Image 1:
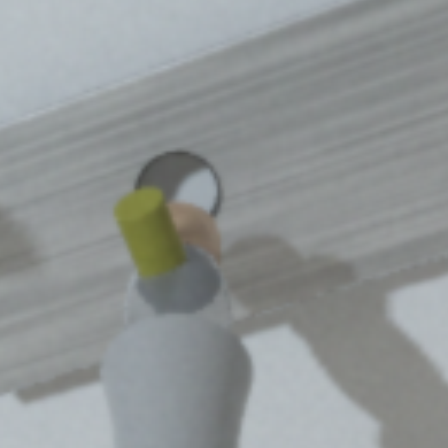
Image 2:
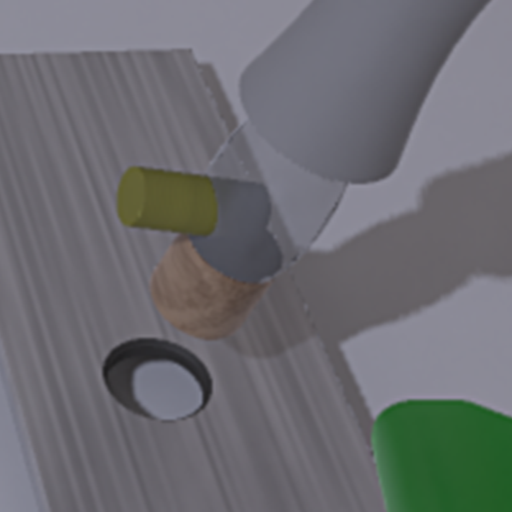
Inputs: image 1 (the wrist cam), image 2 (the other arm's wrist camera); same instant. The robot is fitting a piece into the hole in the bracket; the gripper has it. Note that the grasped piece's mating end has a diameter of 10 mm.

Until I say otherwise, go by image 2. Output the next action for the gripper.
Swing the piece's back end 14 degrees to the left, pivoting on its tip. Shift the piece 1.4 mm to the left. Then slide it straight in.
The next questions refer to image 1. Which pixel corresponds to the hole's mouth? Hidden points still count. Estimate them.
(178, 195)
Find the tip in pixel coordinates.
(178, 236)
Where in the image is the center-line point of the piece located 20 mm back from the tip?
(177, 340)
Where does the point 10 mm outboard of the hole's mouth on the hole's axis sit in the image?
(178, 221)
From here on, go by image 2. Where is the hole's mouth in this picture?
(157, 378)
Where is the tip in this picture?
(194, 302)
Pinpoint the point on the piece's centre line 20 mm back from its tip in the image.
(289, 162)
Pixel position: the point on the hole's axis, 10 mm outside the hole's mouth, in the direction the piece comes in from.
(177, 309)
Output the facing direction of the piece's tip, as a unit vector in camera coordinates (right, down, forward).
[-0.34, 0.66, 0.67]
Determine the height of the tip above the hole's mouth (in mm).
11.4
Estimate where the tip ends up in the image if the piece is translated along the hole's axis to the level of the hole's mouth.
(171, 380)
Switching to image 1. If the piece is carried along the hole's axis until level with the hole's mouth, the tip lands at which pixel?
(178, 206)
